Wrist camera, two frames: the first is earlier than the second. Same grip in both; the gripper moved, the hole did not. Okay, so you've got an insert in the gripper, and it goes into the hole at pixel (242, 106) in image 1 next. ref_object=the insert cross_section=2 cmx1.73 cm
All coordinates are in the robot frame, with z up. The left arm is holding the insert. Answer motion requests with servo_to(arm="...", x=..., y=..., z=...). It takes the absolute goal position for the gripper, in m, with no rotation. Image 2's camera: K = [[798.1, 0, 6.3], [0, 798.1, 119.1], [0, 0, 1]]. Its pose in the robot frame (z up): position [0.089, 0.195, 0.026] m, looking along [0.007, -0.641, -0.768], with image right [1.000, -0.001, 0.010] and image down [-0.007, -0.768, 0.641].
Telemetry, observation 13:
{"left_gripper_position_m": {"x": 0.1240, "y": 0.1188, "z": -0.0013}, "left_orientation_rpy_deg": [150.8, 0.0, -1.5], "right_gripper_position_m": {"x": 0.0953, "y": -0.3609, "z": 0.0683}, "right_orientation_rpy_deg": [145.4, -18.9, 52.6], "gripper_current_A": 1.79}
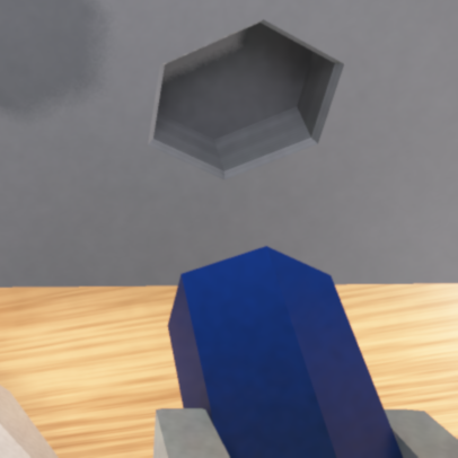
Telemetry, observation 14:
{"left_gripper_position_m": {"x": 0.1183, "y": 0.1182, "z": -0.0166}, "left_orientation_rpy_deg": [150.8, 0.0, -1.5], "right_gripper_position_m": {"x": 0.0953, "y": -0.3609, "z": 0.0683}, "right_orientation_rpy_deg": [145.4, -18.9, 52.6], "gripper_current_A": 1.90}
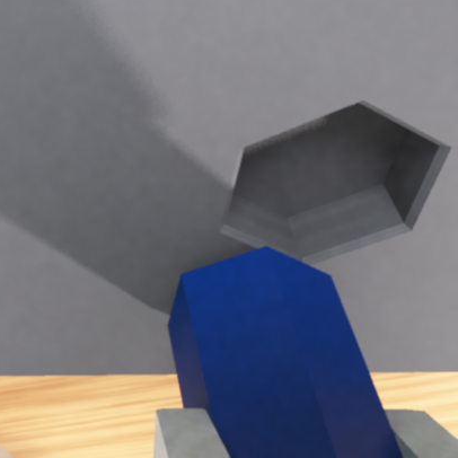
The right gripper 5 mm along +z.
servo_to(arm="right", x=0.0953, y=-0.3609, z=0.0733)
